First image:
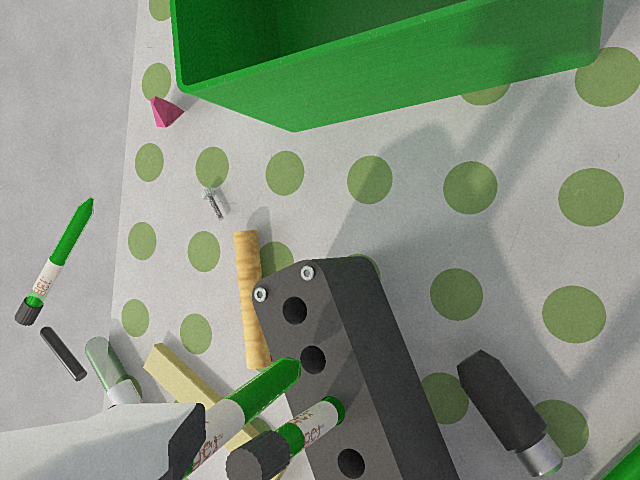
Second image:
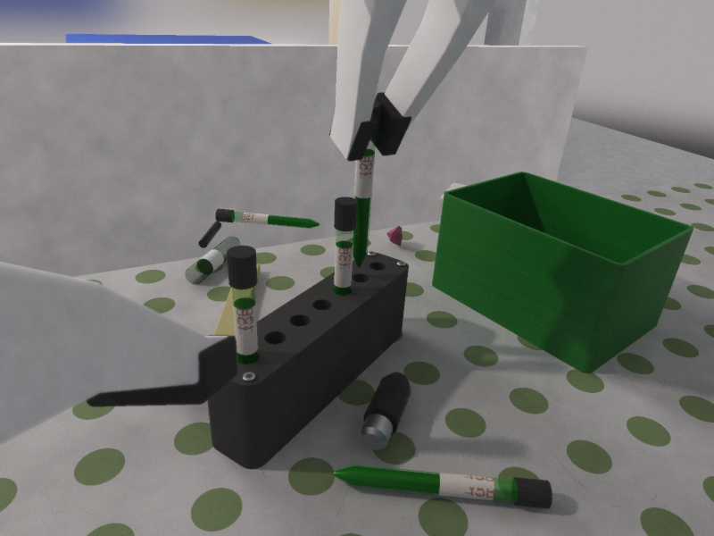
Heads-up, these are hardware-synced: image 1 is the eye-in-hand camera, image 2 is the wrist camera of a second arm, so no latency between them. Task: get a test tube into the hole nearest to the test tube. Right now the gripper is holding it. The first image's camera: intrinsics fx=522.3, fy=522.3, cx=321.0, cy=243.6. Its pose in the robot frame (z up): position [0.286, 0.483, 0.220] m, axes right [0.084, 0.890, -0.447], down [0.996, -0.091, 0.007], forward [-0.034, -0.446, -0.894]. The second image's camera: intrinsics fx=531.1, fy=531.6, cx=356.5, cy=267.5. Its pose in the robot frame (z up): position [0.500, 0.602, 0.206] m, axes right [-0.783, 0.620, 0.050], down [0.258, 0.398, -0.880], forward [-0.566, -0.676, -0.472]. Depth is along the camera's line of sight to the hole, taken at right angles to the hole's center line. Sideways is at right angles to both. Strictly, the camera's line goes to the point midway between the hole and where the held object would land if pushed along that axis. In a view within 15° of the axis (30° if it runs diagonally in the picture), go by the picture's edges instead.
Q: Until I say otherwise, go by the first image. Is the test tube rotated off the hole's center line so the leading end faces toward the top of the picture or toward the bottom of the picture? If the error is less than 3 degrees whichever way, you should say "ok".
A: Up
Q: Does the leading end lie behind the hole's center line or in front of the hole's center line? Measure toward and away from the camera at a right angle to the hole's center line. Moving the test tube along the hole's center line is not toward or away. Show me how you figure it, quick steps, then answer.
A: The first image: leading end at (297, 363), hole at (312, 359)
The second image: leading end at (358, 266), hole at (360, 277)
Let g be the gap along the axis, d the offset away from the first image's camera, and s the offset downward in the first image
s ≈ -1.2 mm
In the first image it looks 5.4 mm out along the axis: 0.5 g + 0.86 d + 0.01 s = 5.4
In the second image it looks 6.6 mm out along the axis: 0.87 g + 0.24 d - 0.43 s = 6.6
Solving: g = 6.3 mm, d = 2.7 mm
So: Behind
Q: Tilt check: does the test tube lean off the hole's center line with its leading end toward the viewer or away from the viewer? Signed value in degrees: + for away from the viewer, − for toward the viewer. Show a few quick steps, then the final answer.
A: If it were straight, the test tube would be seen about 32° from end-on
It's seen about 28° from end-on
Its rear end leans 32 - 28 = 4° toward the viewer, so its leading end points away from the viewer
So: +4
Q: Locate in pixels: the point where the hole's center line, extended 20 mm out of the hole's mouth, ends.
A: (284, 372)
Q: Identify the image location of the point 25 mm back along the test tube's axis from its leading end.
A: (266, 386)
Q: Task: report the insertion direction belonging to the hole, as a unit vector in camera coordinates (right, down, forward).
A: [0.45, -0.01, 0.89]
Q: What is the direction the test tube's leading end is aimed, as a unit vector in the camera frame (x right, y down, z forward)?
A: [0.34, -0.08, 0.94]
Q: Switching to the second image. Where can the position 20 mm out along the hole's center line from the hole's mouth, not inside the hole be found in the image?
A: (362, 247)
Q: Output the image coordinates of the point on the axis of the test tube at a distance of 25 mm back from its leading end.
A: (360, 231)
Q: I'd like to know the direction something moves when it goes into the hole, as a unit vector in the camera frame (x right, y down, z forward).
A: [-0.05, 0.88, 0.47]
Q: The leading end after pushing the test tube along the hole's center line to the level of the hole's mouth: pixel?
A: (357, 275)
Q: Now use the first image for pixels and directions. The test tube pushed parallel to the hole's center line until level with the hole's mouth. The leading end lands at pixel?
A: (305, 359)
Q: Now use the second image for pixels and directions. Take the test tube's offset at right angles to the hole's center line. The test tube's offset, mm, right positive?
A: -1.7 mm
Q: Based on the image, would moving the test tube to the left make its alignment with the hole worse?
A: Yes
